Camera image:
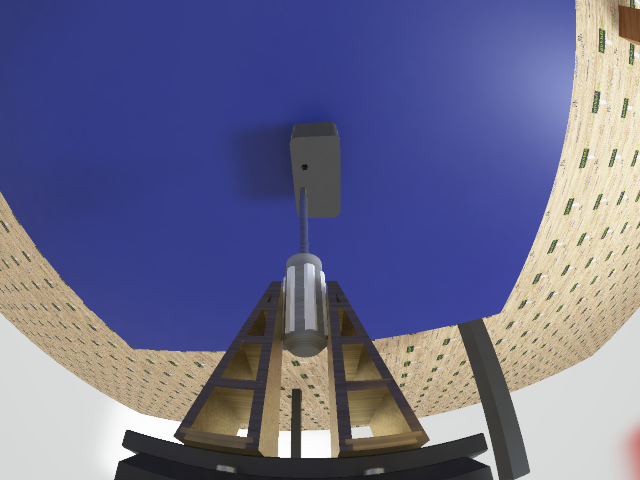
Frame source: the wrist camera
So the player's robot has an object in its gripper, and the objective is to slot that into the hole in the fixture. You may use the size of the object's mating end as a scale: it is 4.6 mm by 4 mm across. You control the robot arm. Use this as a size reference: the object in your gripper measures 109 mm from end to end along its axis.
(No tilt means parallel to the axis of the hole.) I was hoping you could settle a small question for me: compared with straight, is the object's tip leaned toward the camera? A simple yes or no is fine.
Yes

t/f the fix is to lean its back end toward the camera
true

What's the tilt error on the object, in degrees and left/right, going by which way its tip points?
1.8° left

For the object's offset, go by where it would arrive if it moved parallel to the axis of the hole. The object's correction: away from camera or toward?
Toward the camera.

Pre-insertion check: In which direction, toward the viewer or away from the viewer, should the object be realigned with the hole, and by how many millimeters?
Toward the viewer, 3.7 mm
